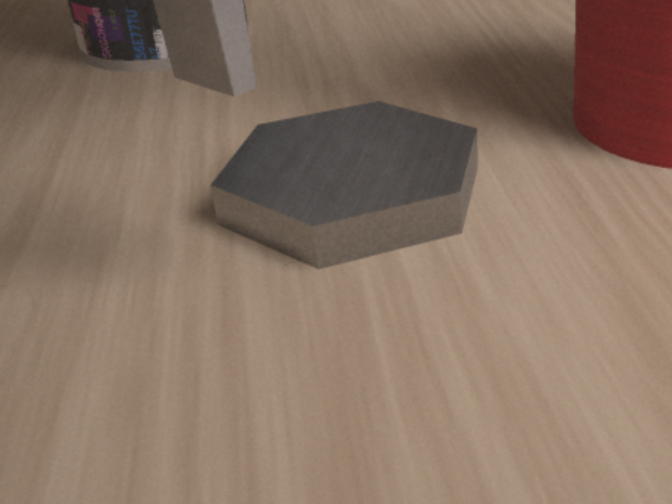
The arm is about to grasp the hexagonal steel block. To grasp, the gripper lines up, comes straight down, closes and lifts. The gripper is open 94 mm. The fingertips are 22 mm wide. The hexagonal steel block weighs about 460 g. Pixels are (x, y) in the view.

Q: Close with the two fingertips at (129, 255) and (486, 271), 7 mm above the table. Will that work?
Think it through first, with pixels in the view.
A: Way in: clear.
The fingers overlap it by 6 mm from their tips.
They meet a corner or a slope.
That's too steep for friction to hold.
Answer: No
